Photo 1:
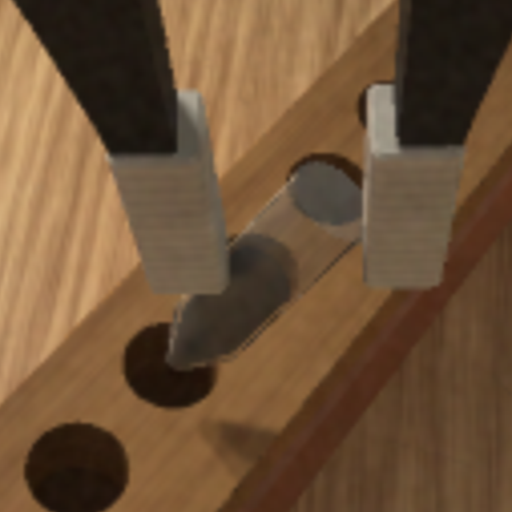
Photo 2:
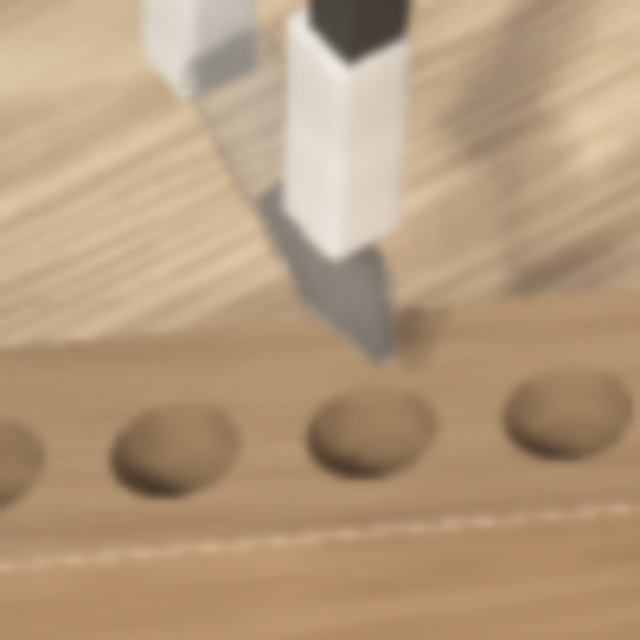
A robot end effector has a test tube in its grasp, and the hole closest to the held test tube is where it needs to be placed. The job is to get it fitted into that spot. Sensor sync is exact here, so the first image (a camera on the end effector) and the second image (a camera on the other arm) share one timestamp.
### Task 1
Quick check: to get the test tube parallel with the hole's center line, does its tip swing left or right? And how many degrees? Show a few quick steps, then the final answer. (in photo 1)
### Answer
Tip at (176, 361)
30 mm back along its center line: (299, 237)
If it were straight, that would be at (198, 238)
The difference has a component of 100.2 px right
At about 9.01 px/mm, that's 100.2 / 9.01 = 11.1 mm
Its rear end leans asin(11.1 / 30) = 22° that way, so its tip points left
So: Right, 22°

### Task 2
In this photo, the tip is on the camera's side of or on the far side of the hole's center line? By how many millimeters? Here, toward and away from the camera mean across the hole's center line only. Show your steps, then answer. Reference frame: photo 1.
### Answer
Photo 1: tip at (176, 361), hole at (171, 364)
Photo 2: tip at (387, 361), hole at (371, 431)
Let g be the gap along the axis, d the offset away from photo 1's camera, and s the offset to the right in photo 1
s ≈ 0.6 mm
In photo 1 it looks 0.5 mm out along the axis: 0.45 g + 0.89 d = 0.5
In photo 2 it looks 6.6 mm out along the axis: 0.71 g - 0.24 d + 0.66 s = 6.6
Solving: g = 7.6 mm, d = -3.3 mm
So: Camera's side, 3.3 mm

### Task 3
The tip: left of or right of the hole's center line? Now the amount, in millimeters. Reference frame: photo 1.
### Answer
Right, 0.6 mm

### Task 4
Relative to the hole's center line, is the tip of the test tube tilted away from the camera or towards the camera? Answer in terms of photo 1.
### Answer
Towards
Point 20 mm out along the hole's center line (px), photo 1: (184, 293)
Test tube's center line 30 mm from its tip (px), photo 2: (257, 114)
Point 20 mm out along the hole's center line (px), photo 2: (344, 289)
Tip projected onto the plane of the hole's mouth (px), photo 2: (397, 414)
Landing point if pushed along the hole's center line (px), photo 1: (171, 386)
